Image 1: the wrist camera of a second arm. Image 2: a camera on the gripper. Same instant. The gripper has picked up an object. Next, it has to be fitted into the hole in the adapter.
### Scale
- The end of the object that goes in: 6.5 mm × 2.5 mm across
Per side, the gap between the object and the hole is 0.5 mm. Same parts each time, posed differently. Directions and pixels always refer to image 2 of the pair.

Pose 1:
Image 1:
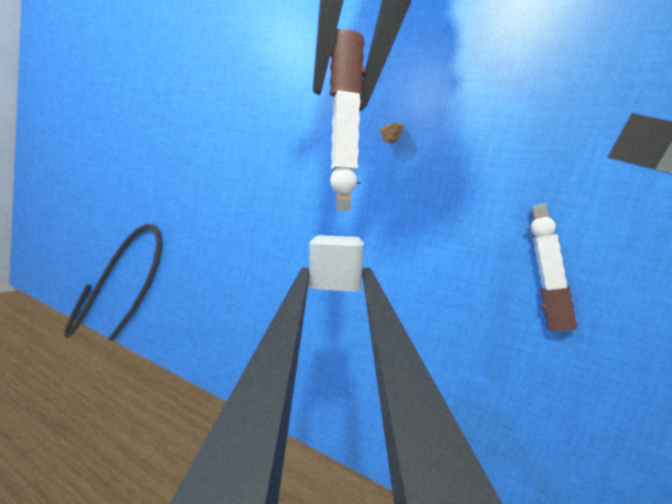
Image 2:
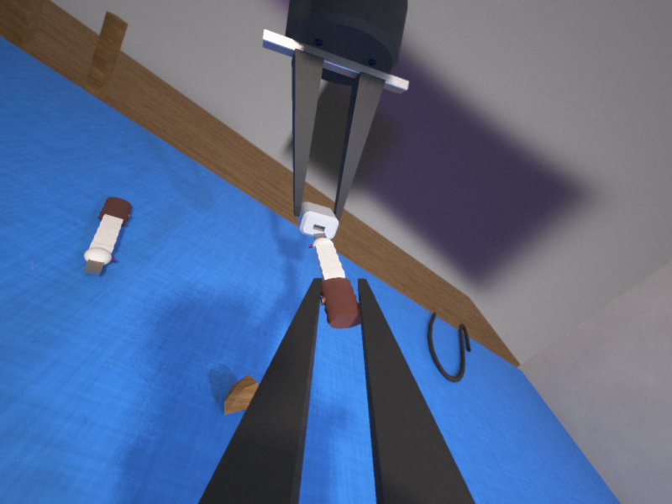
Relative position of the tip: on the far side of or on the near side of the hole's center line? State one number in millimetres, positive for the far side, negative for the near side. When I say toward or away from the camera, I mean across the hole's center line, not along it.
-1.3

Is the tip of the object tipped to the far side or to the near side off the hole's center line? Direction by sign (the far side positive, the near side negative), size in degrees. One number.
-3

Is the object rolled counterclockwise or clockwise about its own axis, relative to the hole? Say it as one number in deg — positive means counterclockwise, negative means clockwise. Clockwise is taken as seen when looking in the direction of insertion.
+20

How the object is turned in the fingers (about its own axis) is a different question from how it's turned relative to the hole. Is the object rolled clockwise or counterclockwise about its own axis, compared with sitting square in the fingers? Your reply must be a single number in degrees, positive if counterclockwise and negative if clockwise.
-1

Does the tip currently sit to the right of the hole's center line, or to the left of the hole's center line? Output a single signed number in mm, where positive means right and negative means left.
-1.2

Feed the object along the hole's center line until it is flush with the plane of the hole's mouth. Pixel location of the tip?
(316, 227)

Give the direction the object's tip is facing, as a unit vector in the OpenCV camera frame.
[-0.19, -0.51, 0.84]

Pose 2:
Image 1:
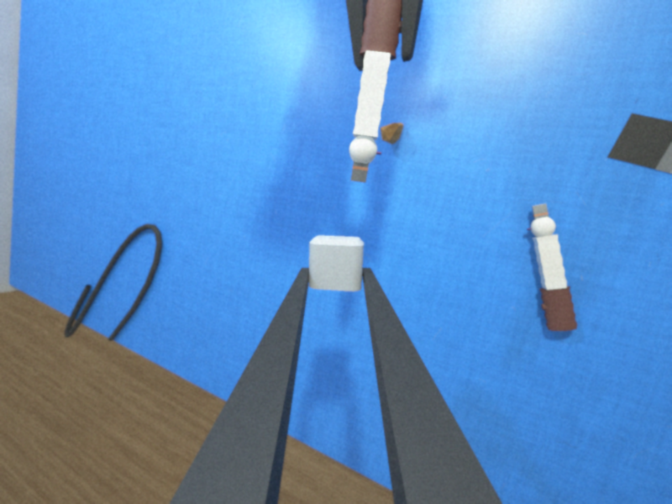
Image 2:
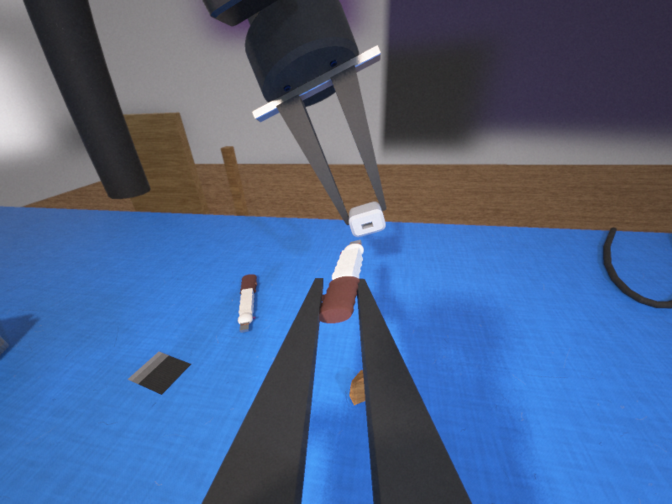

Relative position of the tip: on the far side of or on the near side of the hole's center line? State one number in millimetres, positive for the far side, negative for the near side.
+1.1

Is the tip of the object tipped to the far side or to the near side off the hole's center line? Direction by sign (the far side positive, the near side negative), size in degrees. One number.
+2

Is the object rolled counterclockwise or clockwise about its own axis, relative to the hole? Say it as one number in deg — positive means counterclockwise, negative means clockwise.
0

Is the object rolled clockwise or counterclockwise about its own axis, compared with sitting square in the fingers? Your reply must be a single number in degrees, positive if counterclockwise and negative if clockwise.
+18

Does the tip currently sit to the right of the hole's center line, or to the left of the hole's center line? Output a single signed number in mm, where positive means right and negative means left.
-7.8

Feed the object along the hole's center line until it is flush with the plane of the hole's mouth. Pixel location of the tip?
(355, 228)

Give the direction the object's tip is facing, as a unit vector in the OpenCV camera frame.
[0.18, -0.41, 0.90]

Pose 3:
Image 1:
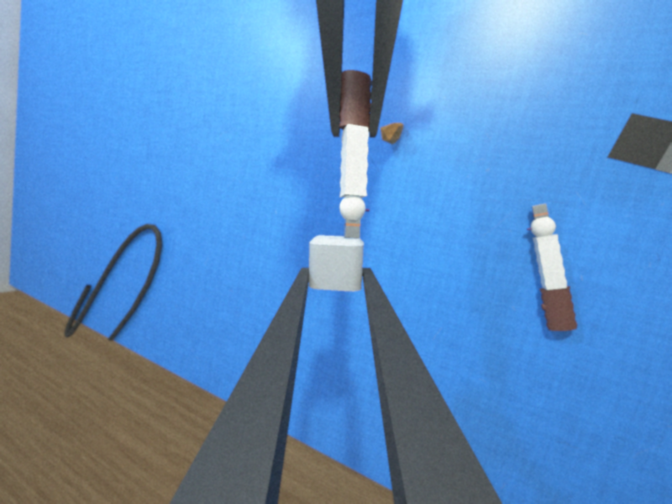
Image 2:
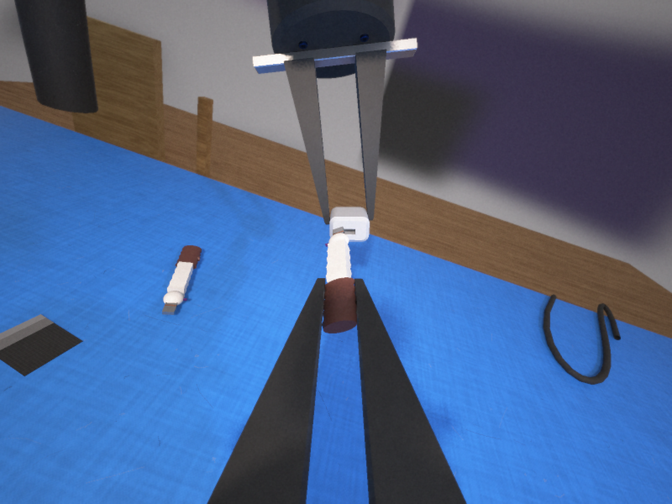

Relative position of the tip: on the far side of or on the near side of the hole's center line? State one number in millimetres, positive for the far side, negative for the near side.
-1.8

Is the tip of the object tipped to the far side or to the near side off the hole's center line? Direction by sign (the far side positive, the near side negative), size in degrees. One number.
-10

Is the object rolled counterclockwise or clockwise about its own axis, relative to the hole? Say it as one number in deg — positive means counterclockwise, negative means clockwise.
+21

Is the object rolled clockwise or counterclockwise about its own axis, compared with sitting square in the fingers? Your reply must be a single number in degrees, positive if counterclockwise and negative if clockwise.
+21

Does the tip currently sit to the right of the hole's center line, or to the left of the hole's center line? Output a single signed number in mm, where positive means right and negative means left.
-6.1

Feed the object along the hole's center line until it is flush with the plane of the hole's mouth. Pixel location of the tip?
(338, 229)

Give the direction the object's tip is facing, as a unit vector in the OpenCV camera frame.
[0.00, -0.58, 0.82]

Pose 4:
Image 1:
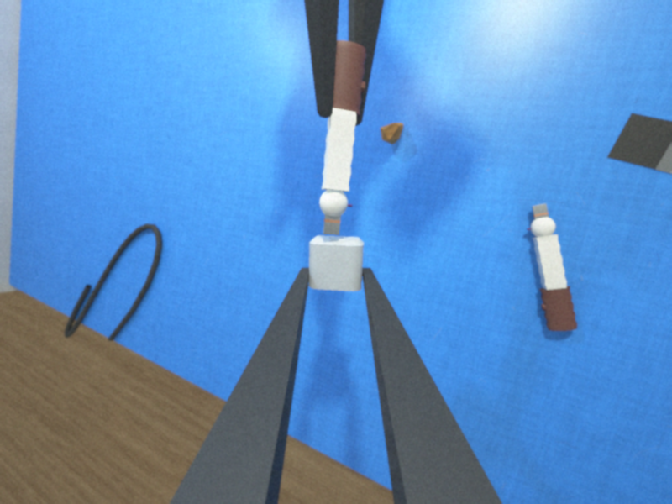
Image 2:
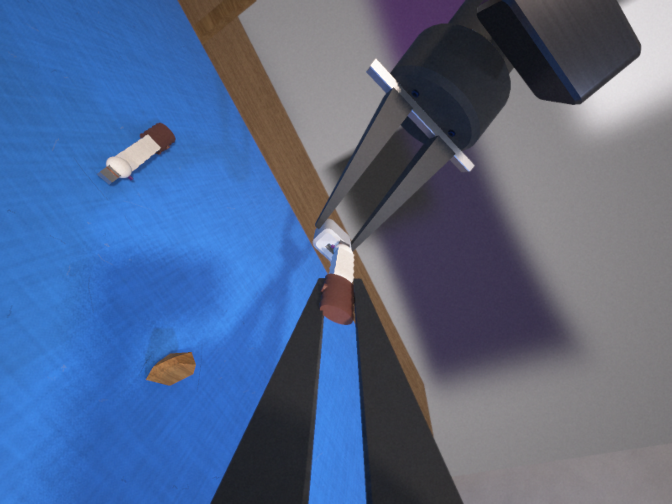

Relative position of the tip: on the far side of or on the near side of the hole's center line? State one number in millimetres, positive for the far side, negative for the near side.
-4.3

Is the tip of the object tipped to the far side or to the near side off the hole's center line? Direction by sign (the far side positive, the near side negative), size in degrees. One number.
+1

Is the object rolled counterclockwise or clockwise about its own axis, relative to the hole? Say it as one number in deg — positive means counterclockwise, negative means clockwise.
+17

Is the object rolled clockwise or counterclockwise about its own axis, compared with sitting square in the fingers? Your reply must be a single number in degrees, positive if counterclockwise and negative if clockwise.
-29

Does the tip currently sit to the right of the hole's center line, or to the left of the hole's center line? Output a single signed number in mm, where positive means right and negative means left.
+8.0

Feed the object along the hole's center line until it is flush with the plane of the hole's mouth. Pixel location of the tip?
(344, 242)

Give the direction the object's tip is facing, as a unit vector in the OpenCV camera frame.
[0.07, -0.39, 0.92]
